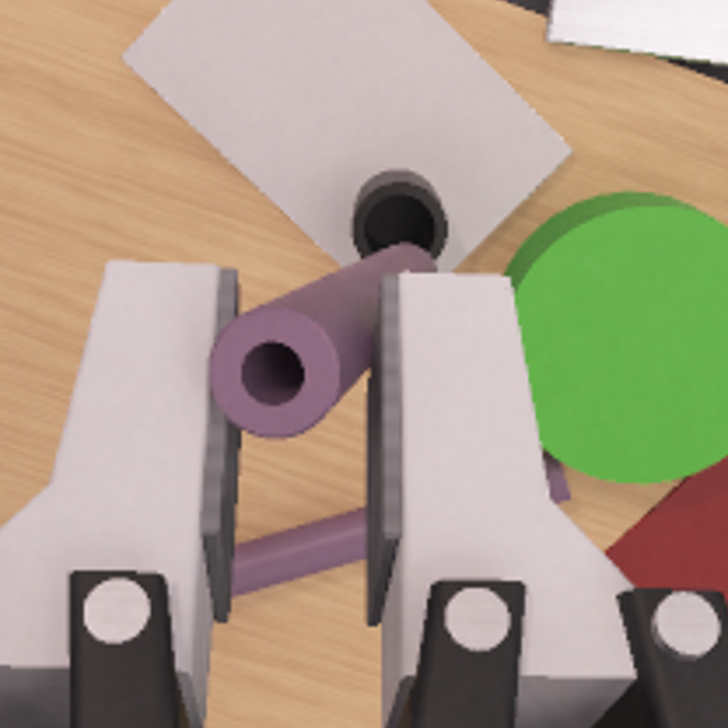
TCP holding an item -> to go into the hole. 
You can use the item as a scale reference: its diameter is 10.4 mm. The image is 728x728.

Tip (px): [404, 277]
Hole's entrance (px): [399, 230]
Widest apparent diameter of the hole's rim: 72 px
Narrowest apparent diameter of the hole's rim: 70 px
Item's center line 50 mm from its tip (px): [354, 314]
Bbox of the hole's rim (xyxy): [364, 194, 435, 265]
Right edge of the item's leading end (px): [438, 278]
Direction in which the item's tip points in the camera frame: [0.13, -0.11, 0.98]

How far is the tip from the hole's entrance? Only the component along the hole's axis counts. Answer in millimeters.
Hard to tell from nearly end-on: probably 23 to 46 mm. A side view would settle it.
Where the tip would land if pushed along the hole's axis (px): [399, 237]
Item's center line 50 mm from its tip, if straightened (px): [417, 371]

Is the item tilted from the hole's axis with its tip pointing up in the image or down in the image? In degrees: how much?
Down, 7°

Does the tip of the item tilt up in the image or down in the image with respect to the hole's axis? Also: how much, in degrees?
Down, 7°

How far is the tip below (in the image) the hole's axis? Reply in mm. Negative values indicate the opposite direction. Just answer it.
+1.4

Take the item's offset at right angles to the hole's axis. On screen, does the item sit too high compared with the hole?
No

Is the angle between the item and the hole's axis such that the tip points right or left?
Right

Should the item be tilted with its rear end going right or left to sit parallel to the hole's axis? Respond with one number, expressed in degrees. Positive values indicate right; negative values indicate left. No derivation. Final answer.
+8
